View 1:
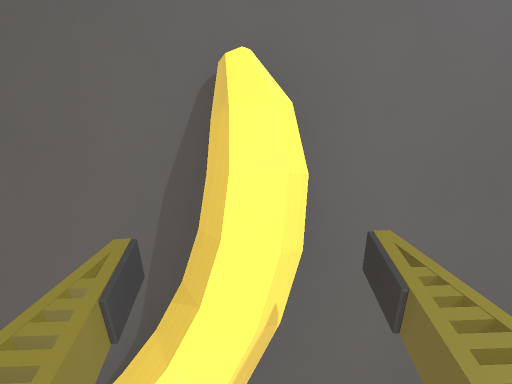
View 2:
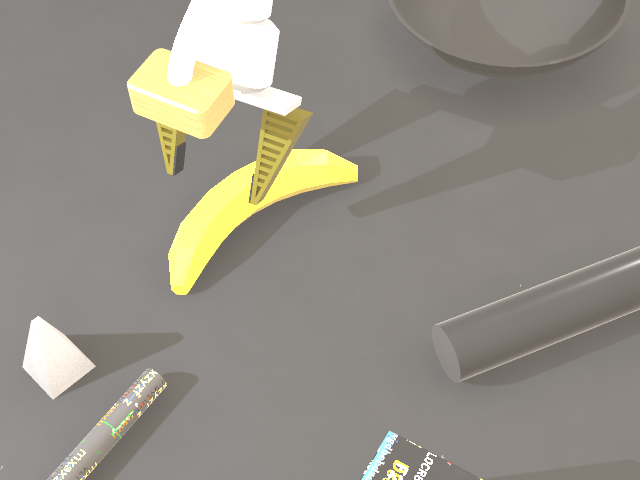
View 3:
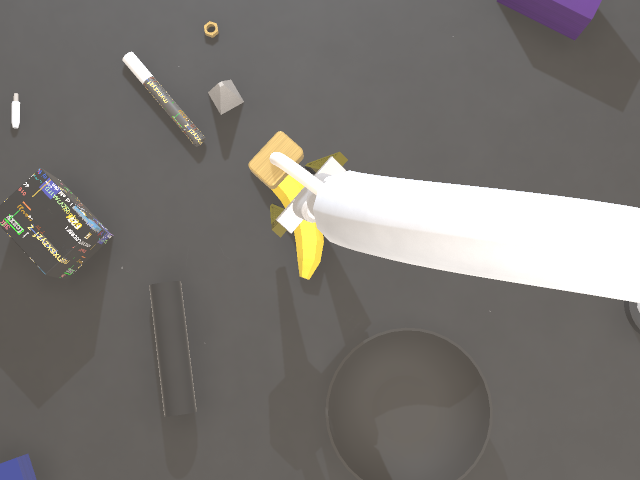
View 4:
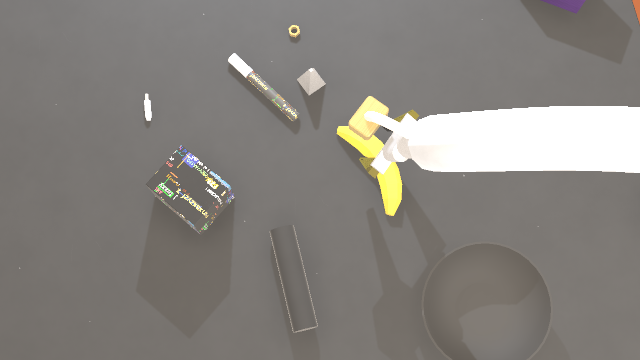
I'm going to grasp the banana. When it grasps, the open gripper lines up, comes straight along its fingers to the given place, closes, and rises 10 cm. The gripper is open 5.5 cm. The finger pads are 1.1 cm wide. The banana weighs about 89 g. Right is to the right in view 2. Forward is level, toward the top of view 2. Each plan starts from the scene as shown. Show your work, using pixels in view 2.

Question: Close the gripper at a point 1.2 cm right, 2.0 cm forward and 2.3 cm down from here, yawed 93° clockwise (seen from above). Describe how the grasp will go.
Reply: Open fingertips: (216, 212) and (259, 158)
Their height above the table: 1.8 cm
Way in: a finger hits the banana at (224, 206).
Answer: A finger hits the banana on the way in.

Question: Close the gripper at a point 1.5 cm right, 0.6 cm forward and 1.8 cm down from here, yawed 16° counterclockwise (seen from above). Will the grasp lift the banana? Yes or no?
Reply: Open fingertips: (201, 191) and (281, 200)
Their height above the table: 2.3 cm
Way in: clear.
The fingers overlap it by 1.0 cm from their tips.
They meet a corner or a slope.
That's too steep for friction to hold.
Answer: No
